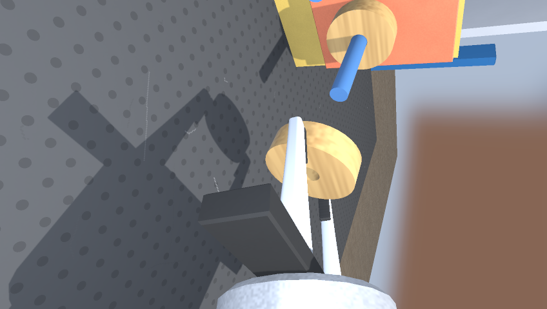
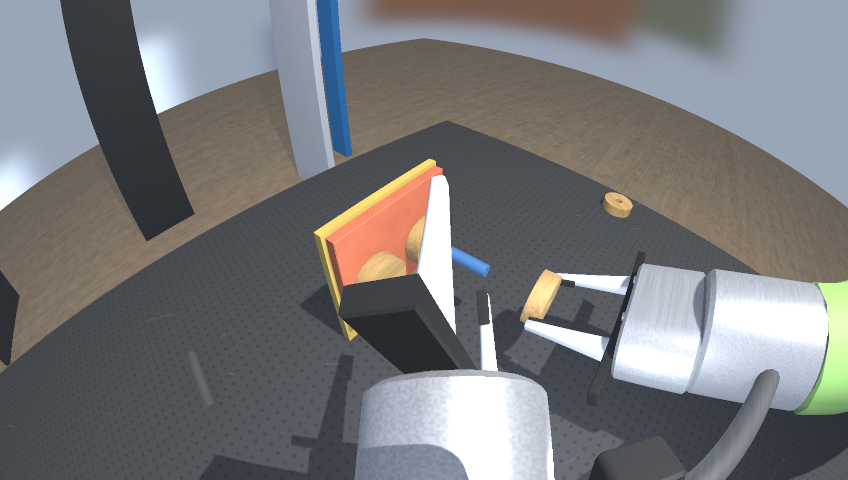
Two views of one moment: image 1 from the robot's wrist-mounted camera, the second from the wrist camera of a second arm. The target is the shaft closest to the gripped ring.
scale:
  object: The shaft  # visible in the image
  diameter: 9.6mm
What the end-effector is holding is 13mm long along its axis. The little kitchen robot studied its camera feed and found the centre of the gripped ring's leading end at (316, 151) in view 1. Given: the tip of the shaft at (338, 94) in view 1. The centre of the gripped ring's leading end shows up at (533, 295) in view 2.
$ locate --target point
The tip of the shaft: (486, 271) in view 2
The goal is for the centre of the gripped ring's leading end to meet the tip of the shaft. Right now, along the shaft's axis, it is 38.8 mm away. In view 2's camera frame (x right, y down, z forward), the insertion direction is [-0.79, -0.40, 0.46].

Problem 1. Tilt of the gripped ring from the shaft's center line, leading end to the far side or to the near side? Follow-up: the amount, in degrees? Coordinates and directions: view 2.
0°
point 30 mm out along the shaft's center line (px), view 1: (322, 137)
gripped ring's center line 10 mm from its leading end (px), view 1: (310, 169)
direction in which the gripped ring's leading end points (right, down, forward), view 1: [0.36, -0.77, 0.52]
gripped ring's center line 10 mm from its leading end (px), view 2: (546, 301)
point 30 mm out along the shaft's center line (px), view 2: (522, 289)
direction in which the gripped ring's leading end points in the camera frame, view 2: [-0.79, -0.40, 0.46]
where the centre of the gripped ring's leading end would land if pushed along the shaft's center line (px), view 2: (486, 271)
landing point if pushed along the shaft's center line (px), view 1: (338, 95)
